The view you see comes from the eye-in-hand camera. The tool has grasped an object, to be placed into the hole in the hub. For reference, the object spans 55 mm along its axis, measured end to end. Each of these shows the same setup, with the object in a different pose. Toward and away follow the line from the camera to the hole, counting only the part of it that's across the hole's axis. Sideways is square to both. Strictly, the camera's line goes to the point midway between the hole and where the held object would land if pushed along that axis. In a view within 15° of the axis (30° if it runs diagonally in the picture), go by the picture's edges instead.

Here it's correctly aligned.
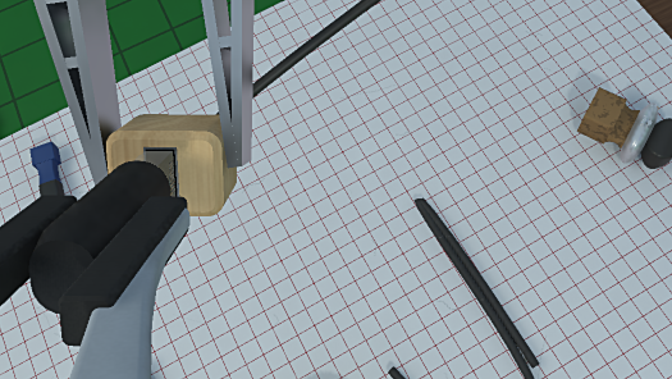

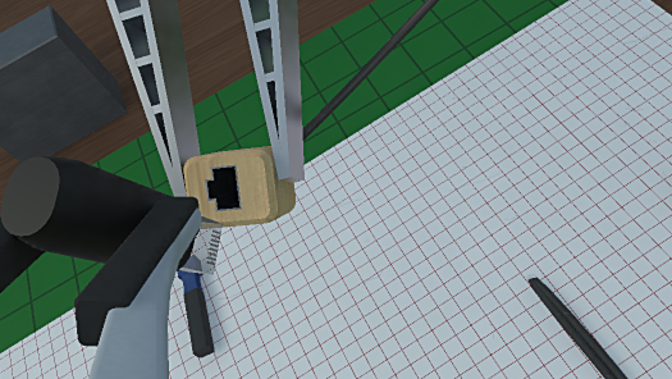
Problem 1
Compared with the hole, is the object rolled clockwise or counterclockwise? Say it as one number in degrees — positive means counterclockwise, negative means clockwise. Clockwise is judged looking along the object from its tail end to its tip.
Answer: -8.7
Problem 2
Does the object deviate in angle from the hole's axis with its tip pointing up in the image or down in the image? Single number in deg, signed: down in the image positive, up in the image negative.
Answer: 21.8
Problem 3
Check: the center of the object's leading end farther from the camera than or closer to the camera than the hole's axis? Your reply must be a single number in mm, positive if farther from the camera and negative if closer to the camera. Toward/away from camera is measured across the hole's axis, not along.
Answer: -7.9
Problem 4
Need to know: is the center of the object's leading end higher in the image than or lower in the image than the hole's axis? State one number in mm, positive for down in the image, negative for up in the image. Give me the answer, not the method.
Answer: 12.2
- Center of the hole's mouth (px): (226, 188)
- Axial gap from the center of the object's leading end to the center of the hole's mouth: 40.1 mm

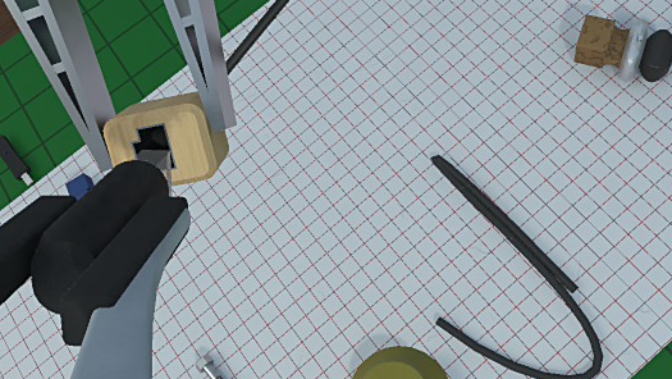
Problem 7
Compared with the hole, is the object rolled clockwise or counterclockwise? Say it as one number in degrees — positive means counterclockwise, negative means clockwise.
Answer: -12.7
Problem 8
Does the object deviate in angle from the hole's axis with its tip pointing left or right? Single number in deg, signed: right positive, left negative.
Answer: -0.9
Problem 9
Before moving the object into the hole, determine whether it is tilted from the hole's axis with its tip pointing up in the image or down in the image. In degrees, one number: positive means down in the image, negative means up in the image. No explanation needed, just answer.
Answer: 0.1
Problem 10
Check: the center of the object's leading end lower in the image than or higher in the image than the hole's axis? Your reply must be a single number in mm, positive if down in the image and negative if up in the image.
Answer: -0.1
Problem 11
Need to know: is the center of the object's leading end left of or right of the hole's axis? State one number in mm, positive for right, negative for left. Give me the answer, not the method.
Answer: 6.3
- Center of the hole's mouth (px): (156, 148)
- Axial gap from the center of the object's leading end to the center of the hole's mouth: 21.1 mm

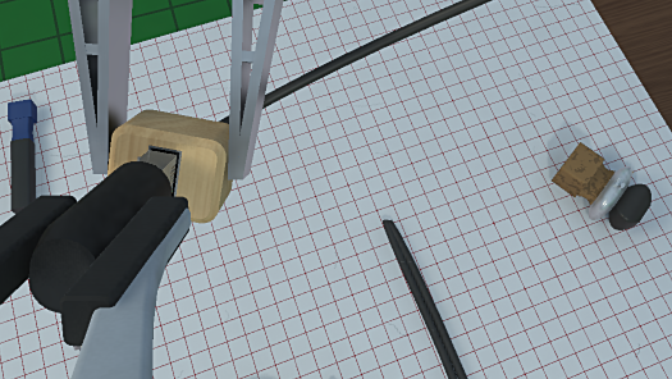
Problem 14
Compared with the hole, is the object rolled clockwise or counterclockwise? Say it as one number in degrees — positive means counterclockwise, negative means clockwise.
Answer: 0.0
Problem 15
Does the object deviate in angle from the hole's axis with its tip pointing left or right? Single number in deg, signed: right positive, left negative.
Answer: 0.0
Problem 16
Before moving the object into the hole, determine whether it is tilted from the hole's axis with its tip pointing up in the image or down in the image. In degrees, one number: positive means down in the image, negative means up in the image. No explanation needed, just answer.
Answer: 0.2
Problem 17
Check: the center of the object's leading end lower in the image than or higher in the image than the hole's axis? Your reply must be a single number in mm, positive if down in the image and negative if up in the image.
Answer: 0.0
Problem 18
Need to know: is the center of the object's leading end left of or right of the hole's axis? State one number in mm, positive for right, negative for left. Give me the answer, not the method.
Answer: -0.1
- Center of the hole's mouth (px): (162, 173)
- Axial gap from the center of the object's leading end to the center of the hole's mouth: 1.5 mm
